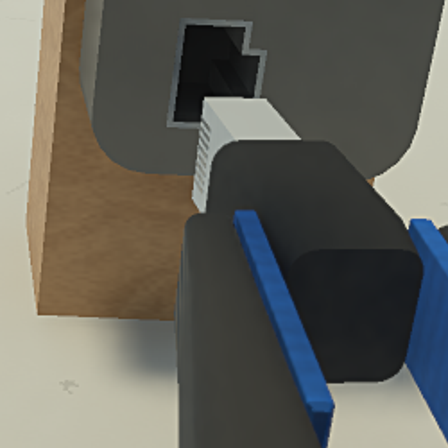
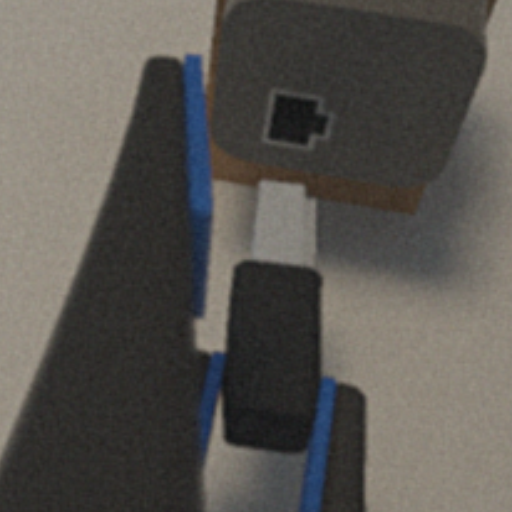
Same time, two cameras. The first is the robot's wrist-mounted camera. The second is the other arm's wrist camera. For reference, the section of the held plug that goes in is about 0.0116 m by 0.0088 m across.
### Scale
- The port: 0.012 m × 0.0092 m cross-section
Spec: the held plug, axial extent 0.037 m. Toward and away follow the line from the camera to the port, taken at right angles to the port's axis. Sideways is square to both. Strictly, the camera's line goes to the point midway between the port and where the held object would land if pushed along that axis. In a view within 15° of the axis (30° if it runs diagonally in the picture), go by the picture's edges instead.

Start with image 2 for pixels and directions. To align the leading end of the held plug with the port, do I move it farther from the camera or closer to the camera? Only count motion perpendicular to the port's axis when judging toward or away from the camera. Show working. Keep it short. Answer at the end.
Image 2: tip at [278, 204], port at [292, 120]
Image 1: tip at [227, 148], port at [208, 75]
Let g be the gap along the axis, d the offset away from image 2's camera, and s the offset to the right in image 2
s ≈ -0.3 mm
In image 2 it looks 13.3 mm out along the axis: 0.76 g + 0.65 d = 13.3
In image 1 it looks -2.1 mm across the axis (right is positive): -0.54 d + 0.84 s = -2.1
Solving: g = 14.6 mm, d = 3.4 mm
=> closer
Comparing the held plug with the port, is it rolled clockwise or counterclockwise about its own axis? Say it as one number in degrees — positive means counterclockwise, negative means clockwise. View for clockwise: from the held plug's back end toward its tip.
1
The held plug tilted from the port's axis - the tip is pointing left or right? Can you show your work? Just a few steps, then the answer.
Tip at [278, 204]
30 mm back along its center line: [269, 381]
If it were straight, that would be at [254, 379]
The difference has a component of 15.8 px right
At about 7.41 px/mm, that's 15.8 / 7.41 = 2.1 mm
Its back end leans asin(2.1 / 30) = 4° that way, so its tip points left
=> left
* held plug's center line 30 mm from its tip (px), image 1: [319, 277]
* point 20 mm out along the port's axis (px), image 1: [243, 137]
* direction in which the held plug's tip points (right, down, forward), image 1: [-0.08, -0.42, 0.90]
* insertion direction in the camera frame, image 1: [-0.01, -0.42, 0.91]
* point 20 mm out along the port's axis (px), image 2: [278, 219]
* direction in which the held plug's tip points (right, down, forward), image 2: [0.14, -0.72, 0.68]
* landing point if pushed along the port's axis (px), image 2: [288, 132]
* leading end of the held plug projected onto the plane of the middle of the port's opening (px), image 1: [203, 101]
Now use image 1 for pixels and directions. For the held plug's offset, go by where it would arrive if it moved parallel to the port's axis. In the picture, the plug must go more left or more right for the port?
More right
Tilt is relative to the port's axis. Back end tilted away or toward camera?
away
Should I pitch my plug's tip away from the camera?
Yes.
